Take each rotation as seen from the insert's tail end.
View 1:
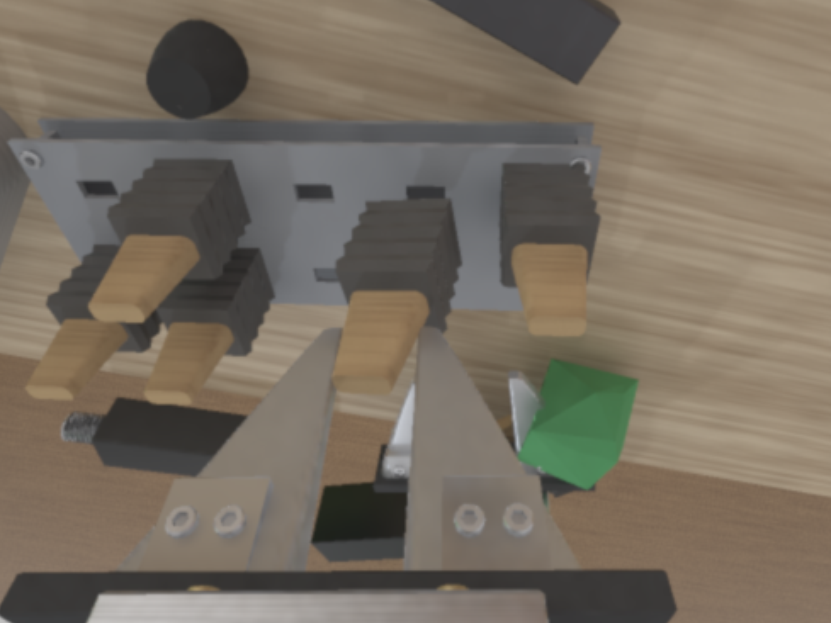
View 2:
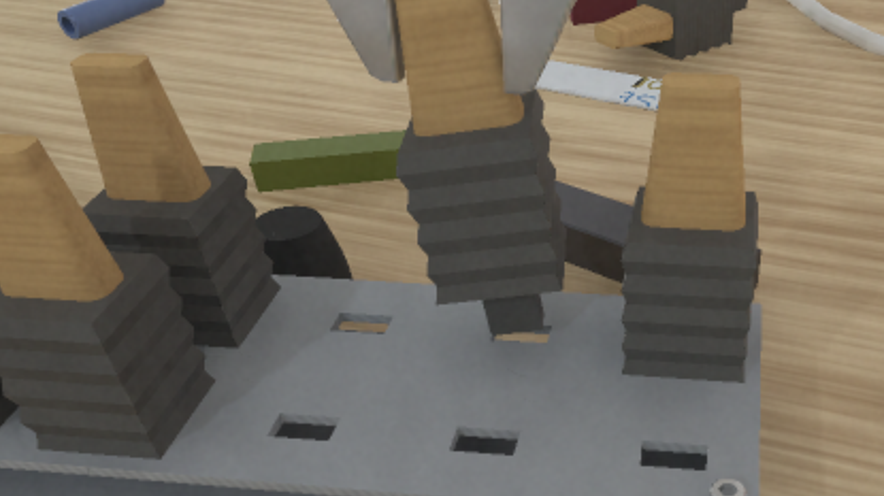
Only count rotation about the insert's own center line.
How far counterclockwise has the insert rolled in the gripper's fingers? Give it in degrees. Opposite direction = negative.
7.8

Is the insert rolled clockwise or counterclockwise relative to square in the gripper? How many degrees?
counterclockwise, 7.8°
